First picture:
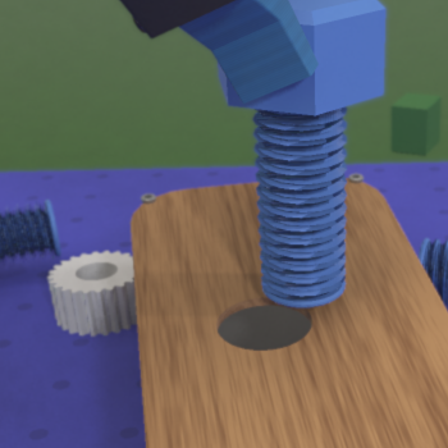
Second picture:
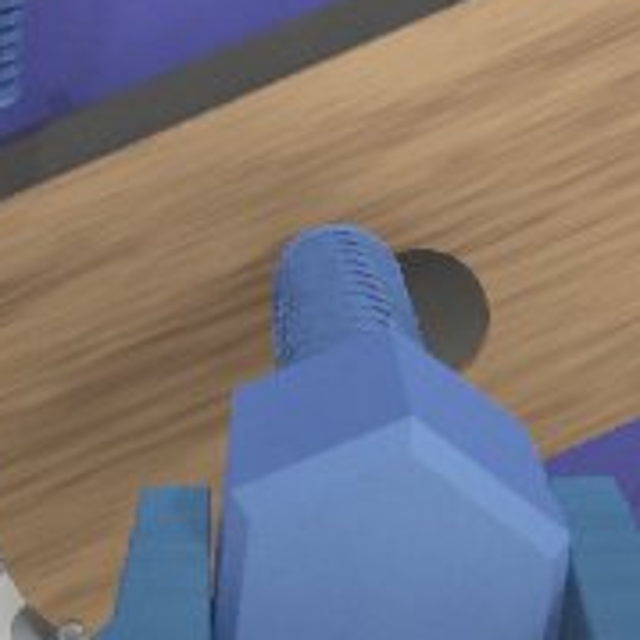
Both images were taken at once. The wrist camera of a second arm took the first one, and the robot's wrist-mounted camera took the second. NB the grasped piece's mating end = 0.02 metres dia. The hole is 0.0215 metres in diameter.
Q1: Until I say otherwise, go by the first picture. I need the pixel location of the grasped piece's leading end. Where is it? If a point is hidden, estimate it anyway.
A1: [303, 288]

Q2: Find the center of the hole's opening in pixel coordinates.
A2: [264, 322]

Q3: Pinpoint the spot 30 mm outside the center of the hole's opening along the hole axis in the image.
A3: [256, 201]

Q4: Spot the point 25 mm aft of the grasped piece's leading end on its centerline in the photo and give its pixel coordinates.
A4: [301, 187]

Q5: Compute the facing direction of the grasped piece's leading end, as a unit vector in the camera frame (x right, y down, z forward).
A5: [0.00, 0.83, 0.55]

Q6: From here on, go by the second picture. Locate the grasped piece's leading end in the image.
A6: [337, 285]

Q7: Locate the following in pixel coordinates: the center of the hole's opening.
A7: [419, 318]

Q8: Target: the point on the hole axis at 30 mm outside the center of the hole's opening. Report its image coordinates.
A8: [464, 436]

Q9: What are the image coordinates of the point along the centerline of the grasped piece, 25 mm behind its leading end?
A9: [351, 376]

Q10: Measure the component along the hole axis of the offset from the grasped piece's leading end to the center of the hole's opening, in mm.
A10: 2

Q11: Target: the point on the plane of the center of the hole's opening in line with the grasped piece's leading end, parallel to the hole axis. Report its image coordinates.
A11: [336, 279]

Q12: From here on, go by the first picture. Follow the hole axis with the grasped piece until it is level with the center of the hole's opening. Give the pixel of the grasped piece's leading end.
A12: [304, 295]

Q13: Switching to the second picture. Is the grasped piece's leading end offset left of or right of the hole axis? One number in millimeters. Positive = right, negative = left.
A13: -10

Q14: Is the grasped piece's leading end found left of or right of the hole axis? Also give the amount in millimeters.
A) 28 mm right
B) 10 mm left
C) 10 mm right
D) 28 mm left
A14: B

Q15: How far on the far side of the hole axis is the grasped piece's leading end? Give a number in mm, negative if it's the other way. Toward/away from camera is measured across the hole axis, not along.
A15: -10

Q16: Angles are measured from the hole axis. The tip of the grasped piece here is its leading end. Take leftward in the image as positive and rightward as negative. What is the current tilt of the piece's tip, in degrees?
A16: -2°

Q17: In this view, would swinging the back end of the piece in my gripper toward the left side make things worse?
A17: Yes

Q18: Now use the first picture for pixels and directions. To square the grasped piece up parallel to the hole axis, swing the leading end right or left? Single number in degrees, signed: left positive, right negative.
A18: 0
